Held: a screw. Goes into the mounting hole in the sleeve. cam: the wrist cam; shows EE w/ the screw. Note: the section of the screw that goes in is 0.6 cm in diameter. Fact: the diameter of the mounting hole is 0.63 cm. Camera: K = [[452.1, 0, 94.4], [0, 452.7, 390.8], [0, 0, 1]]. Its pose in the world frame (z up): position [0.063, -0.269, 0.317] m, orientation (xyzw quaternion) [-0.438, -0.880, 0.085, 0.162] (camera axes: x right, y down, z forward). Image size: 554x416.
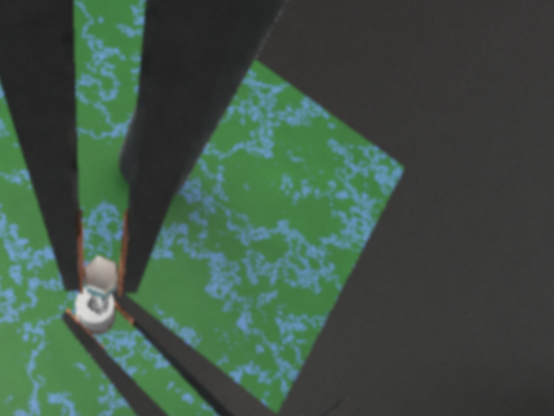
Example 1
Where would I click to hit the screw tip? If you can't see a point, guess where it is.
[100, 306]

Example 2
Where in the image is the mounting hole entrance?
[94, 303]

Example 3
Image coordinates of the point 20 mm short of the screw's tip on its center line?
[100, 290]

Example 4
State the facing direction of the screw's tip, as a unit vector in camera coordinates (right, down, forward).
[0.00, 0.06, 1.00]

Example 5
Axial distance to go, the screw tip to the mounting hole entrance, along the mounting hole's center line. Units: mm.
Can't tell exactly from nearly end-on: roughly 9 to 28 mm. A side view would help.

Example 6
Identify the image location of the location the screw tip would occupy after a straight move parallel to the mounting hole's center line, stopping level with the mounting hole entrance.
[100, 317]

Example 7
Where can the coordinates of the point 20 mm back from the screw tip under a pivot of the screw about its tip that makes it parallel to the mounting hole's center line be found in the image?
[99, 293]

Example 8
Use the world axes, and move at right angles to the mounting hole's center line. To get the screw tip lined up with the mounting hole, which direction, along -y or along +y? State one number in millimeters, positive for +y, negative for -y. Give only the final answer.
-5.1

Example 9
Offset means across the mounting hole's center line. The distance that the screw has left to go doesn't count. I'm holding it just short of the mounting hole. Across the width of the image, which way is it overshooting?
To the right.

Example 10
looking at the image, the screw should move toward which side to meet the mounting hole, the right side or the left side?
the left side

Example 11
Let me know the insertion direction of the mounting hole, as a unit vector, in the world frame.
[-0.36, 0.02, -0.93]

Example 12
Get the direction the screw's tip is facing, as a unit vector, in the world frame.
[-0.31, 0.03, -0.95]

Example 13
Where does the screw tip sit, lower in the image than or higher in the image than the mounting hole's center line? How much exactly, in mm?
5.4 mm lower

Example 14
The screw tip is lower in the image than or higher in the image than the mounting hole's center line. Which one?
lower

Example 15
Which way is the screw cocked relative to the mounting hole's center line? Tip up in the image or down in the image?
down

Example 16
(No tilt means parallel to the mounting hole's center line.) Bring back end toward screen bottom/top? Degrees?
Toward screen bottom, 2.9°

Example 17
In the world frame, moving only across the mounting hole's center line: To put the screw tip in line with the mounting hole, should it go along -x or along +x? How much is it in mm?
2.8 mm -x

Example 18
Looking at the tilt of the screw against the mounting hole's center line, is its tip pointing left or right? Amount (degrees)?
1.1 deg left

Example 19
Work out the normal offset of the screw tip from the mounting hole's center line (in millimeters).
5.9
